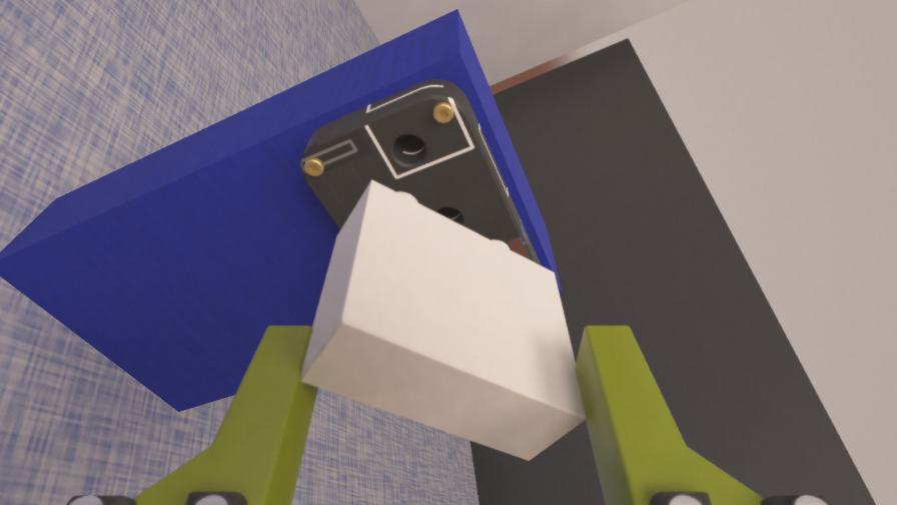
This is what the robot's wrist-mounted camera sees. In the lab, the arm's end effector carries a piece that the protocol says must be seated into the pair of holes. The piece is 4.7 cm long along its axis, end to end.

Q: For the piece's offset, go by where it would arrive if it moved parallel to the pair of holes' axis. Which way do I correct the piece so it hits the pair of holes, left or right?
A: left
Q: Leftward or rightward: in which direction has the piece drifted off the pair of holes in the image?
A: Rightward
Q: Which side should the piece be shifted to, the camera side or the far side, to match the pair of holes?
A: The far side, 6.4 mm.
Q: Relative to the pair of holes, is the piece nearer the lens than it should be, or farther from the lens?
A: Nearer
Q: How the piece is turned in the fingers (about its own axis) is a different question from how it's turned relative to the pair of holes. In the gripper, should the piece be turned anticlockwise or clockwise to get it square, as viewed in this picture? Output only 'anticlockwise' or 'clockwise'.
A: anticlockwise
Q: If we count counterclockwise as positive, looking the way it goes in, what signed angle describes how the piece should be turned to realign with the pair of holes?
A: -34°
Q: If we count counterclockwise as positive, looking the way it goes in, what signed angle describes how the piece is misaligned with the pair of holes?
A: 34°
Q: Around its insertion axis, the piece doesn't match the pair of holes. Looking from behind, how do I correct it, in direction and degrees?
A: Clockwise by 34°
